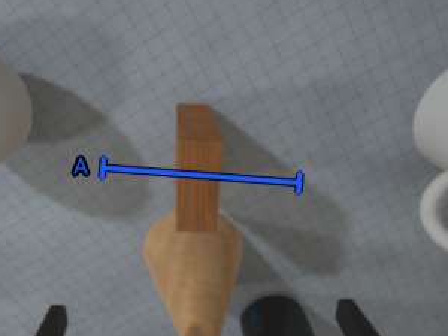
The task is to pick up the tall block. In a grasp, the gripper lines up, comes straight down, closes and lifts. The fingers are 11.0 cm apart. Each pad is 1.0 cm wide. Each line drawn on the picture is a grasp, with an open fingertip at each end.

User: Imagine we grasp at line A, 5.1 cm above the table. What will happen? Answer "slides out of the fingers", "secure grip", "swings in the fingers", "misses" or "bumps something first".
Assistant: secure grip
